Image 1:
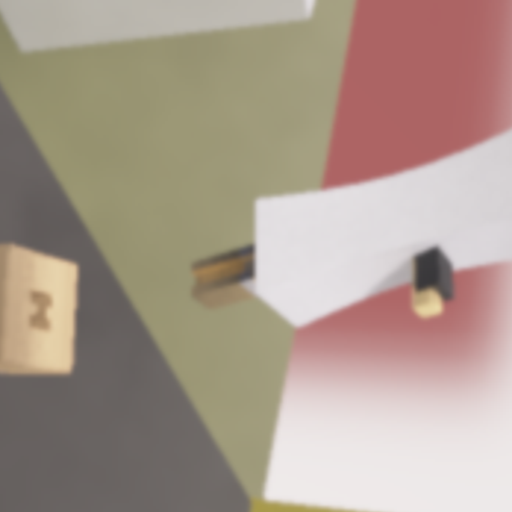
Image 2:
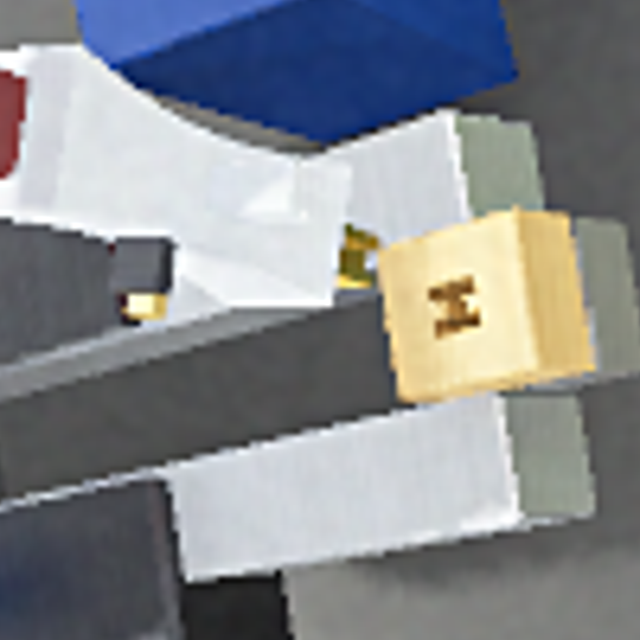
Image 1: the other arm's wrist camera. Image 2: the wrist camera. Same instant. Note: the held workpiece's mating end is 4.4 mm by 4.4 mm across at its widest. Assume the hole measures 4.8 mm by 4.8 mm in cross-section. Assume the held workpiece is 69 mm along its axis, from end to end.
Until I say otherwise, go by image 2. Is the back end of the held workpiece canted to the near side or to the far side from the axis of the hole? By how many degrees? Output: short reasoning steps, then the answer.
Tip at [357, 263]
30 mm back along its center line: [126, 174]
If it were straight, that would be at [134, 245]
The difference has a component of 17.5 px to the far side
At about 10.63 px/mm, that's 17.5 / 10.63 = 1.6 mm
Its back end leans asin(1.6 / 30) = 3° that way, so its tip points to the near side
=> 3° to the far side
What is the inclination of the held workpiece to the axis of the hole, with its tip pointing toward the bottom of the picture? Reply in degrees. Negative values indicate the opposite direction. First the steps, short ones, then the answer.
Tip at [357, 263]
30 mm back along its center line: [126, 174]
If it were straight, that would be at [134, 245]
The difference has a component of 70.8 px toward the top of the picture
At about 13.78 px/mm, that's 70.8 / 13.78 = 5.1 mm
Its back end leans asin(5.1 / 30) = 10° that way, so its tip points toward the bottom of the picture
=> 10
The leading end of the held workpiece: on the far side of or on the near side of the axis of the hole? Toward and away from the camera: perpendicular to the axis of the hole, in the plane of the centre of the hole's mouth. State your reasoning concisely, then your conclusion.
Image 2: tip at [357, 263], hole at [453, 307]
Image 1: tip at [199, 286], hole at [42, 311]
Let g be the gap along the axis, d the offset away from image 2's camera, and s the offset downward in image 2
s ≈ -3.2 mm
In image 2 it looks 8.2 mm out along the axis: 0.5 g + 0.87 d + 0.01 s = 8.2
In image 1 it looks 19.0 mm out along the axis: 0.79 g - 0.54 d - 0.28 s = 19.0
Solving: g = 21.1 mm, d = -2.7 mm
=> near side
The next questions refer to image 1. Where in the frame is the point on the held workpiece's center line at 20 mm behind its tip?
[367, 239]
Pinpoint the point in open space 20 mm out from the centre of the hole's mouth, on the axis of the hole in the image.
[176, 301]
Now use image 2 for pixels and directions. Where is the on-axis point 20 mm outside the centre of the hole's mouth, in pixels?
[334, 299]
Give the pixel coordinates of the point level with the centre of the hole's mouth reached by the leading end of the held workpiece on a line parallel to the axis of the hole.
[482, 274]
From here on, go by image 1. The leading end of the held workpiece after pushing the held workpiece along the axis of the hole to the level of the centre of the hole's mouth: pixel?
[58, 298]
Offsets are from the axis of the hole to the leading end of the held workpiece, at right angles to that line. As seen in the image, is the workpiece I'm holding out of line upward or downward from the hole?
upward
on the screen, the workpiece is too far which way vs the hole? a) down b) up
b
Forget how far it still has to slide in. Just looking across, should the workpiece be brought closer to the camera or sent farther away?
closer
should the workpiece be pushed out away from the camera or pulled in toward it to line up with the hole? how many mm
pulled in toward the camera, 3.8 mm
